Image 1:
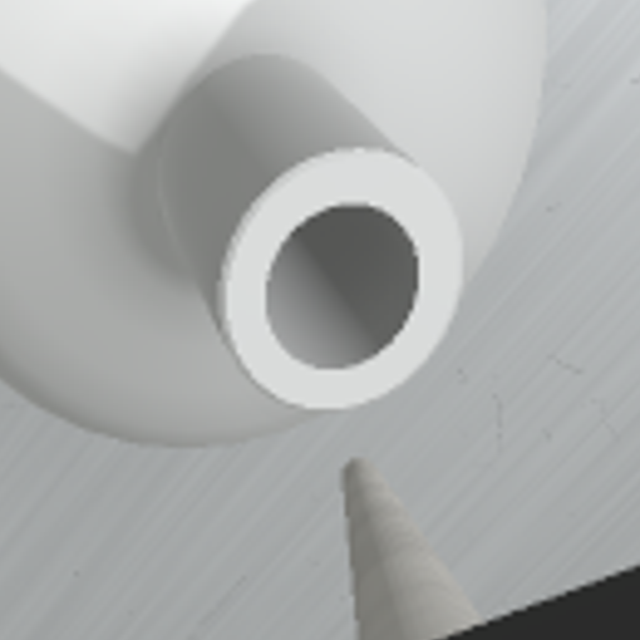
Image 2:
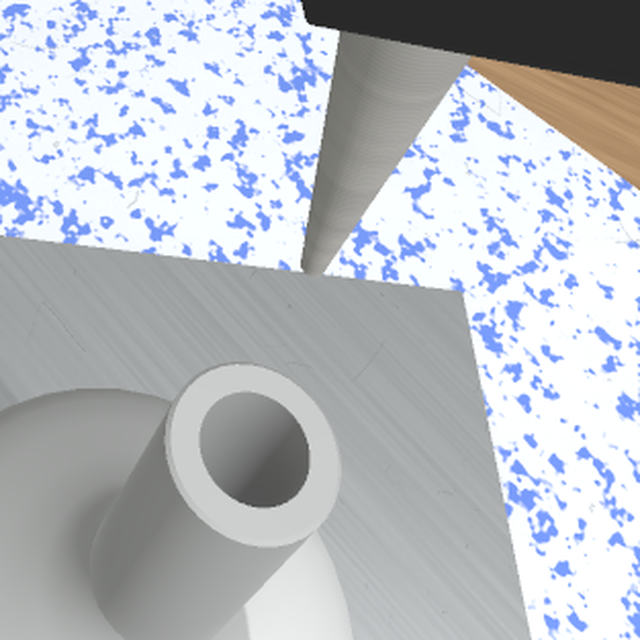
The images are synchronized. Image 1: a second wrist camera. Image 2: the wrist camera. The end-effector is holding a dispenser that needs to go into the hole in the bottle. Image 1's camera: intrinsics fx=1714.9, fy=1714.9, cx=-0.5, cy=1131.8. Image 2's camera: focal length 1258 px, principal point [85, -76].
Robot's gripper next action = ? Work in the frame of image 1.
Tilt the dispenser's back end 6.2° toward the top of the picture, pivoting on its tip. Move the dispenser 4 mm to the right and 3 mm toward the top of the picture. Then slide it straight in.
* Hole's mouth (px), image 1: [342, 289]
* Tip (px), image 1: [358, 473]
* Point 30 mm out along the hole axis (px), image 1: [463, 456]
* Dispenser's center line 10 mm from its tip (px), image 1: [392, 567]
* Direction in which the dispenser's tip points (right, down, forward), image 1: [-0.02, -0.73, 0.68]
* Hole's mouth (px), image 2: [254, 448]
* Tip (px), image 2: [312, 266]
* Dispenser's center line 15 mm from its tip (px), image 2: [362, 143]
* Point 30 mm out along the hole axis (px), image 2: [381, 278]
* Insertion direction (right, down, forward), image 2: [-0.19, 0.68, 0.71]
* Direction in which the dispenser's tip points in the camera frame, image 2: [-0.09, 0.72, 0.69]
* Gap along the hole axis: 24 mm
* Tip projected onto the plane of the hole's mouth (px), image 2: [225, 399]
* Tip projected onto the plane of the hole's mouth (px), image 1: [281, 339]

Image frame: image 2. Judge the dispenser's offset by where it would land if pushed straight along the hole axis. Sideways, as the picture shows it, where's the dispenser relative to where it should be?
Too far left
